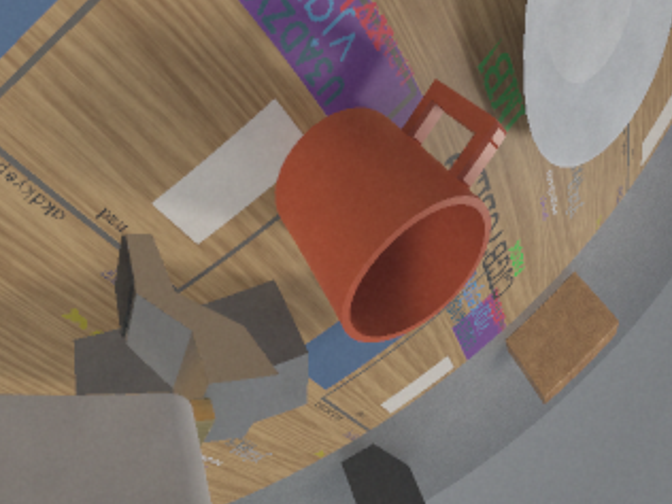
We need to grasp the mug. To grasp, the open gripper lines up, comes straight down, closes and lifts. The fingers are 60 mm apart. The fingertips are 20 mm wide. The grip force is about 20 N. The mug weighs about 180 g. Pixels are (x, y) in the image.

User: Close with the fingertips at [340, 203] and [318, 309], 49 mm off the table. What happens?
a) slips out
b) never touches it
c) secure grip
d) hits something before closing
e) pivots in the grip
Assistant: d
